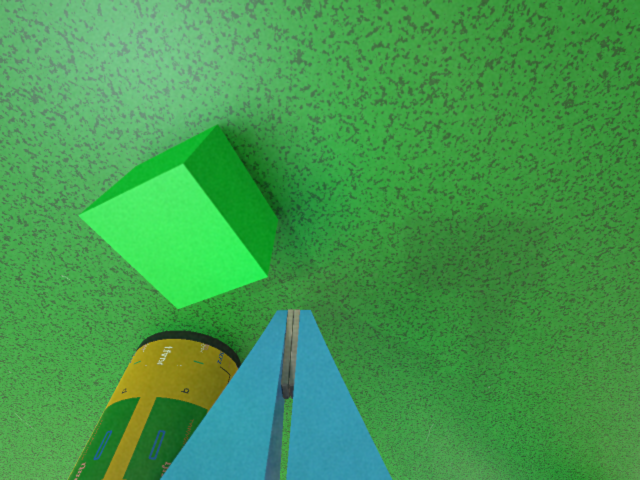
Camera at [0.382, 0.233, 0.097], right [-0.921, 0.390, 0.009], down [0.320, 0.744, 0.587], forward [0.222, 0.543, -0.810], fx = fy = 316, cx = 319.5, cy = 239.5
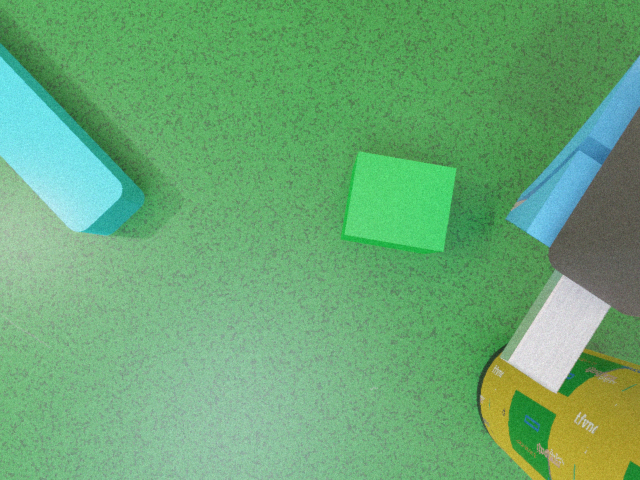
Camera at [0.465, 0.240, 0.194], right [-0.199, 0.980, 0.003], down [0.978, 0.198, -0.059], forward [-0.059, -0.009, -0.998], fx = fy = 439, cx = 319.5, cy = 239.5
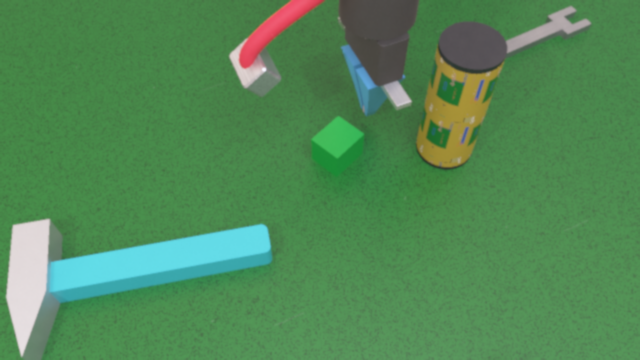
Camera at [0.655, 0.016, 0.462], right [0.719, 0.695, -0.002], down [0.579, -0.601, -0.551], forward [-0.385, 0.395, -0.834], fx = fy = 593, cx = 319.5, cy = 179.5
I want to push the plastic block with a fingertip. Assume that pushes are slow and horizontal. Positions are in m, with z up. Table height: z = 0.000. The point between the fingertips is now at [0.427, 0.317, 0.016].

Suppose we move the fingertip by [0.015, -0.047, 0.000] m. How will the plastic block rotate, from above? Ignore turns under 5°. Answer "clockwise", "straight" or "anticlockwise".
clockwise
